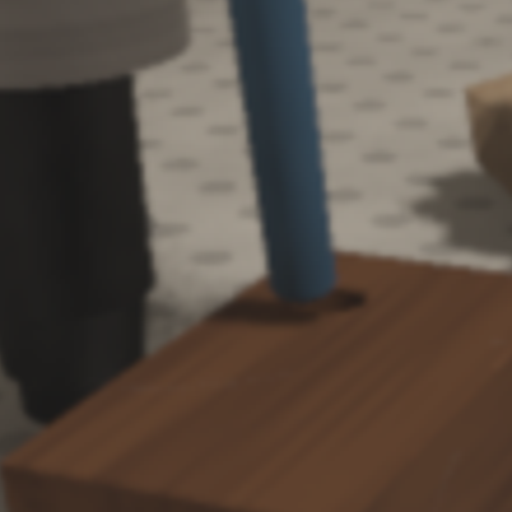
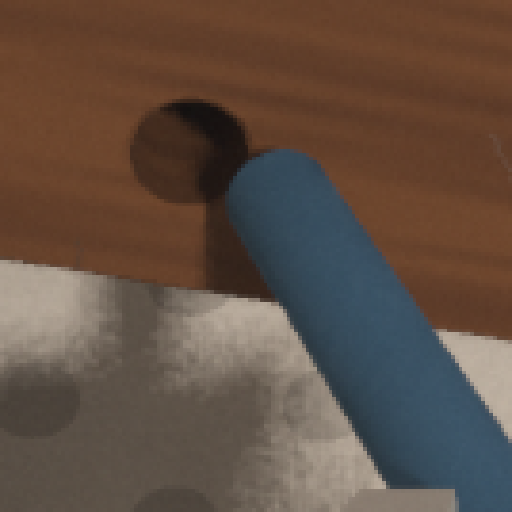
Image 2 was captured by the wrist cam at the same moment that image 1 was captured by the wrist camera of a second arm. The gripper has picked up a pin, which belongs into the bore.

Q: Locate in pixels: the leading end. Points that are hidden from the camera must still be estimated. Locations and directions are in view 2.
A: (272, 189)
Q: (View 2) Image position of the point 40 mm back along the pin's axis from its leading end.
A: (469, 496)
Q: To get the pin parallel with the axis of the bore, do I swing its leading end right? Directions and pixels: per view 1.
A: No
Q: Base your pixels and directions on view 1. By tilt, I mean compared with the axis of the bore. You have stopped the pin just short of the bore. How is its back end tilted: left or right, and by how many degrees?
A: Left, 4°
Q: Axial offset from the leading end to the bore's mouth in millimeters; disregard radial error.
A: 2.9 mm
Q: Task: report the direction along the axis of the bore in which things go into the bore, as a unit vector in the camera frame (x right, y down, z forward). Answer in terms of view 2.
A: [-0.19, -0.41, 0.89]
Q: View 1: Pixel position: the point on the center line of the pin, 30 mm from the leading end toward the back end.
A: (269, 25)
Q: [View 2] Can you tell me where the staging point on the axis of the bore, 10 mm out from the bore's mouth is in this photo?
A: (192, 220)
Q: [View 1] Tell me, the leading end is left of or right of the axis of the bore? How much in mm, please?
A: Left, 2.8 mm
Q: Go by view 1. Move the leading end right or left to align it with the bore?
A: Right
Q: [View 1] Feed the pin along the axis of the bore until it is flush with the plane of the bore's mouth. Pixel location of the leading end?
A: (305, 316)
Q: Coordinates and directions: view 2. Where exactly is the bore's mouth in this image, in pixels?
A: (189, 156)
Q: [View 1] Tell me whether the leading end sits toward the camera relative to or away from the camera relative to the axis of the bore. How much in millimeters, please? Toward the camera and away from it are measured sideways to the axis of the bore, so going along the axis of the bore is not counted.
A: Toward, 5.3 mm
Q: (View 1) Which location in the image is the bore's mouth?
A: (328, 298)
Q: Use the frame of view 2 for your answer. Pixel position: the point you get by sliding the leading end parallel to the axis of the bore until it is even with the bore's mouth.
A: (270, 171)
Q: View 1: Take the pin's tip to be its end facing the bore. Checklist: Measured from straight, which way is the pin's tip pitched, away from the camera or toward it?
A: The tip is pitched 13° away from the camera.
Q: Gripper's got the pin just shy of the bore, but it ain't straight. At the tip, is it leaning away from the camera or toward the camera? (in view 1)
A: Away
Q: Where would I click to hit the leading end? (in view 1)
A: (303, 291)
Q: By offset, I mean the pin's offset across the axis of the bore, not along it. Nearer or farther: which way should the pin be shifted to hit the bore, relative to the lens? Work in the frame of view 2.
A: Nearer
